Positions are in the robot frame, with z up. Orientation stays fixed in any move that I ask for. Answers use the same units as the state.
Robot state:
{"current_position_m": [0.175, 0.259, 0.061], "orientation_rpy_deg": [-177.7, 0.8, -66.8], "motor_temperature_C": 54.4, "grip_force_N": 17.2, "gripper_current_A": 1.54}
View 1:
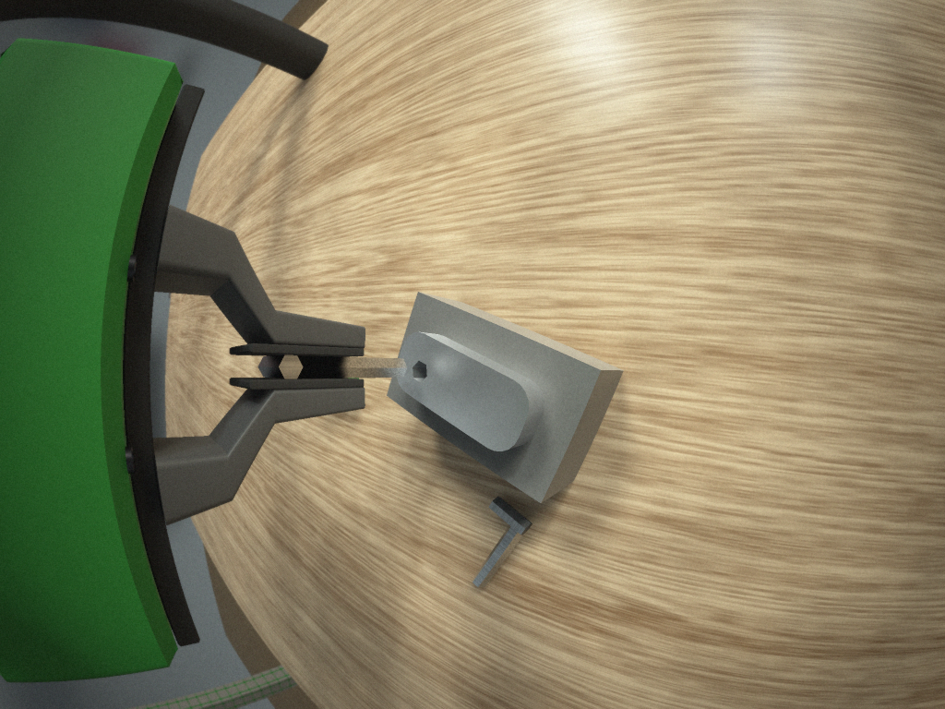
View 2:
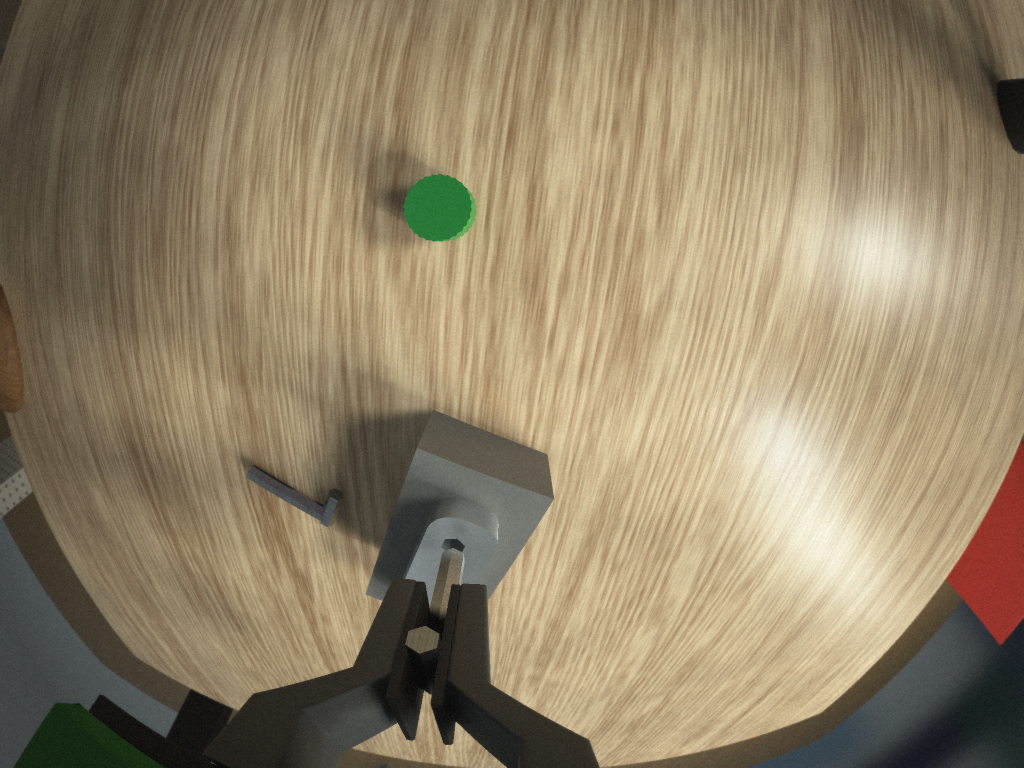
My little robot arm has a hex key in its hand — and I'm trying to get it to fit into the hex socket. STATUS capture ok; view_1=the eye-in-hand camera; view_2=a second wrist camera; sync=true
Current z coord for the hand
0.061
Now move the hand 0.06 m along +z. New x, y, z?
[0.175, 0.259, 0.121]
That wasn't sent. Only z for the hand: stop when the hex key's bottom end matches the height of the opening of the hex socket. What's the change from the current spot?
[0.000, 0.000, -0.006]
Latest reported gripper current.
1.54 A
